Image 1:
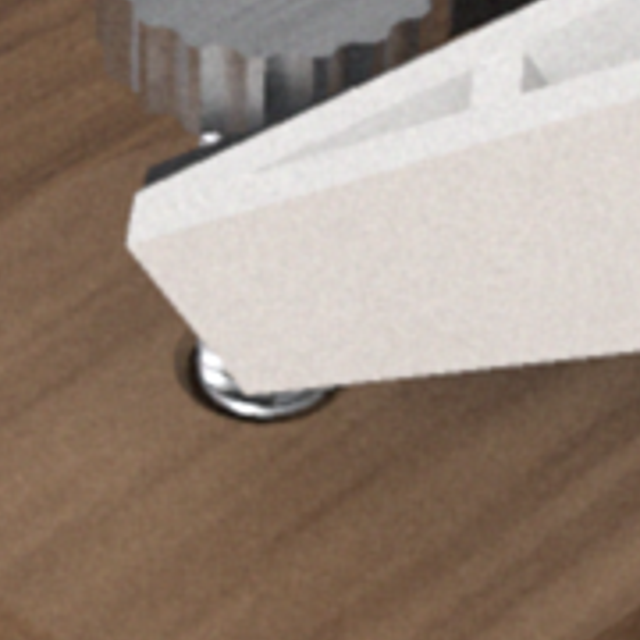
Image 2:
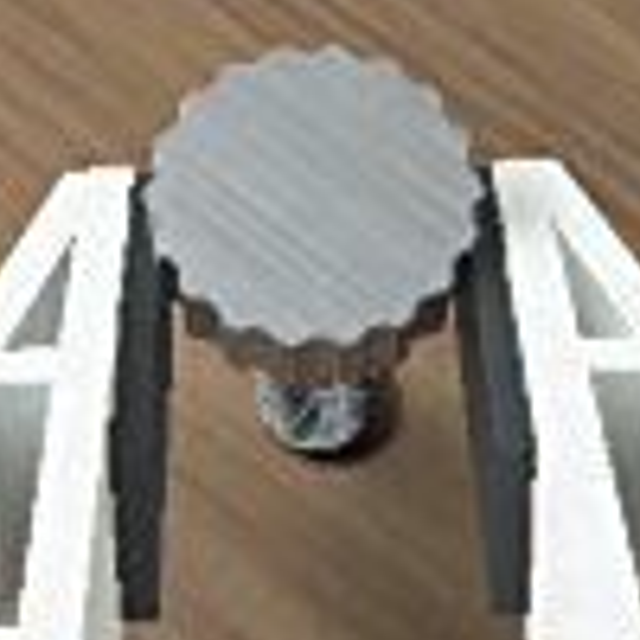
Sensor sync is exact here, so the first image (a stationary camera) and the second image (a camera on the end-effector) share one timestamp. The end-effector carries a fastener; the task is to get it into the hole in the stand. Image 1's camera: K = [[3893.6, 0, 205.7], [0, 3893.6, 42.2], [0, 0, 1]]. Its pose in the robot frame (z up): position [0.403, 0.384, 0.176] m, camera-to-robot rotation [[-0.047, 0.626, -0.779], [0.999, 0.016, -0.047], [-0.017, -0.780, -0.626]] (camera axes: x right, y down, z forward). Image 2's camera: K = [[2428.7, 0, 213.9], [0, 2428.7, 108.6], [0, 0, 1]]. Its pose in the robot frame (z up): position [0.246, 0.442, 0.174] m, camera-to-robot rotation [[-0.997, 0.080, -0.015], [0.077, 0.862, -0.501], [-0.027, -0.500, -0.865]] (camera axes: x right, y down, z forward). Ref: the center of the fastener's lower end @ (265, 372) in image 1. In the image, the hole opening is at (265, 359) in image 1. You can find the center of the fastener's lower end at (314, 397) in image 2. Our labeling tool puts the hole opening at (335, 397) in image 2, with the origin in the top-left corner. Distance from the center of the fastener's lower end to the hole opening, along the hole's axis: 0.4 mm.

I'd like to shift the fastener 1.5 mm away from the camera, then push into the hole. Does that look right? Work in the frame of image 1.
Yes. It's already straight, so go ahead.
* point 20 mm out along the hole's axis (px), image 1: (262, 96)
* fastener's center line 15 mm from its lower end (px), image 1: (269, 178)
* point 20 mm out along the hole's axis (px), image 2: (341, 268)
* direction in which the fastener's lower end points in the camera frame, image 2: [0.04, 0.48, 0.88]
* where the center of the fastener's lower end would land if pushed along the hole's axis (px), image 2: (314, 400)
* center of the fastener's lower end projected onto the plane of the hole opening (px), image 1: (265, 377)
